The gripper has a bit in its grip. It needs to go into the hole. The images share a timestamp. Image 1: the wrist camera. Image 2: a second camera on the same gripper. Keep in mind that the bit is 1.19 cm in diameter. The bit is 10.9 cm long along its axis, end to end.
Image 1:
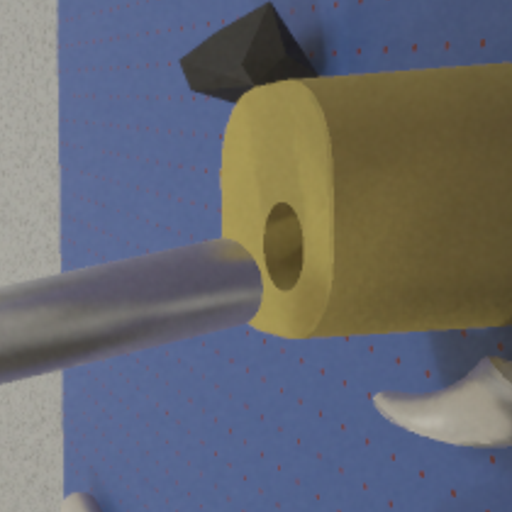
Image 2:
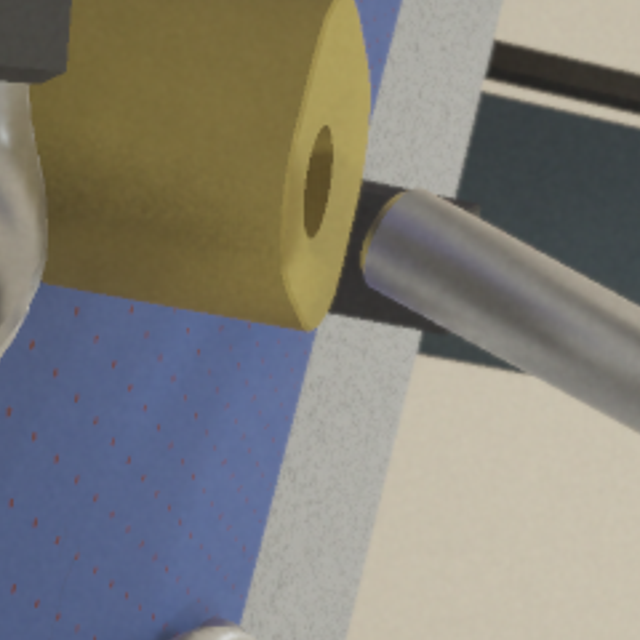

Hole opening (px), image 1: (282, 247)
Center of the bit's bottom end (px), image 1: (235, 280)
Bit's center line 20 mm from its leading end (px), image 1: (109, 310)
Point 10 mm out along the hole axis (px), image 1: (207, 252)
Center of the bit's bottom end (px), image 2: (387, 232)
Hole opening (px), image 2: (318, 182)
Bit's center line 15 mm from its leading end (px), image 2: (512, 300)
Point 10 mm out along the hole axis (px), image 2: (413, 202)
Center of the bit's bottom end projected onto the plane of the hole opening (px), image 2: (302, 215)
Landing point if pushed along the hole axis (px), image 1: (302, 276)
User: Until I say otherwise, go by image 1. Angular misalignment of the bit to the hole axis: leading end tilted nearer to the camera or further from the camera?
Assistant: Further
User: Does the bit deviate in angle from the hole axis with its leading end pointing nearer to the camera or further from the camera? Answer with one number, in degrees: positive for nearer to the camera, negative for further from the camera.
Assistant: -20.6
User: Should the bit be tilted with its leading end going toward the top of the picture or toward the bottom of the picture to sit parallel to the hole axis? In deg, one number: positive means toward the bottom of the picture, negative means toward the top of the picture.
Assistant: 7.5
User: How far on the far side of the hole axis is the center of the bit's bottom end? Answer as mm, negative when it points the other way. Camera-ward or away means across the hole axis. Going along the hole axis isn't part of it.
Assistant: -5.3
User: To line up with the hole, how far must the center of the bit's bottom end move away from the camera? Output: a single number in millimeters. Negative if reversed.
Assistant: 5.3
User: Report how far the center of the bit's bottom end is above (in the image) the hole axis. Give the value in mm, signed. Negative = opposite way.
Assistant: -4.1
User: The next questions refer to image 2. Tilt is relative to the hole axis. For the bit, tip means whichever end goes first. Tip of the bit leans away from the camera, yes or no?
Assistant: Yes
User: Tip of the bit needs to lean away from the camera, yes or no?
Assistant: No
